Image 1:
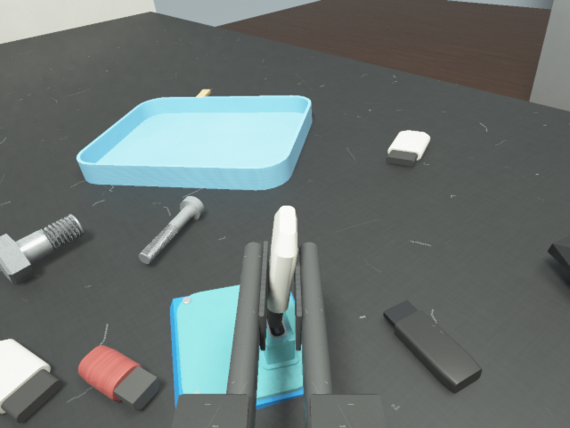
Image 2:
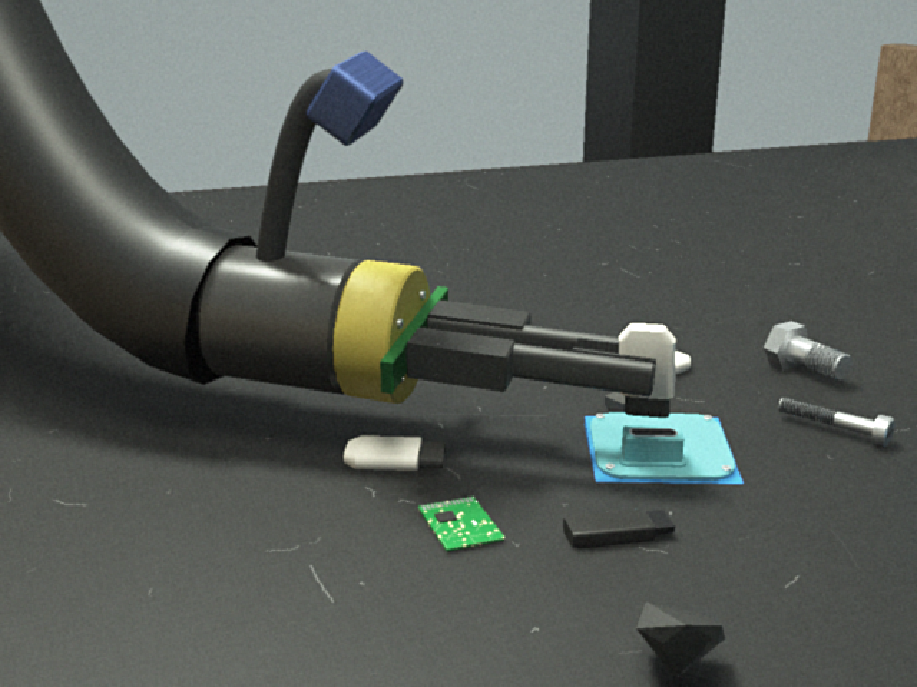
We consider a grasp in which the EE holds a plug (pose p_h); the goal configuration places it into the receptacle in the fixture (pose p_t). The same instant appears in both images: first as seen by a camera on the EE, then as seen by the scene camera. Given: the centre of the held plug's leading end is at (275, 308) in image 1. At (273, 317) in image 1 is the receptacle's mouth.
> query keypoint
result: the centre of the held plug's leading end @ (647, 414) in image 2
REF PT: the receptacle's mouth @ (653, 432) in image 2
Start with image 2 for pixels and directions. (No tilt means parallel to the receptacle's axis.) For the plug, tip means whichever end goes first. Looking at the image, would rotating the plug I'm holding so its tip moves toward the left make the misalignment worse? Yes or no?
No
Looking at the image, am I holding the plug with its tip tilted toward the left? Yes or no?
No
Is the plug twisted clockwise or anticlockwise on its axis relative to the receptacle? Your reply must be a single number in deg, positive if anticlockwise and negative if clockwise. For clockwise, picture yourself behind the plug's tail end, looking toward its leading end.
-15
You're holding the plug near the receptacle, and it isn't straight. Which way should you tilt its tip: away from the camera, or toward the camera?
toward
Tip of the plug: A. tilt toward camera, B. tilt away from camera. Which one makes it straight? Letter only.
A
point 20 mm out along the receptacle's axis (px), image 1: (272, 283)
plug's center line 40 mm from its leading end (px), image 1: (285, 235)
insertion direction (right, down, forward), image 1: [0.00, 0.83, 0.56]
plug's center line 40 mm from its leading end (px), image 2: (647, 341)
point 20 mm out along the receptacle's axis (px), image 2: (657, 395)
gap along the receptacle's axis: 10 mm
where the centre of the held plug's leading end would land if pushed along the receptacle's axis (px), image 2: (645, 431)
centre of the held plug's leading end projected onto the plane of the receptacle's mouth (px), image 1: (275, 324)
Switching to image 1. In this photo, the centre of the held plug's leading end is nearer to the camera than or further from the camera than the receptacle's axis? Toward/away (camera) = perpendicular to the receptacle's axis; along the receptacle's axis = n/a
nearer
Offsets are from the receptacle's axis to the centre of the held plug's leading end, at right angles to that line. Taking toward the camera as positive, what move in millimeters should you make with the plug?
-4 mm
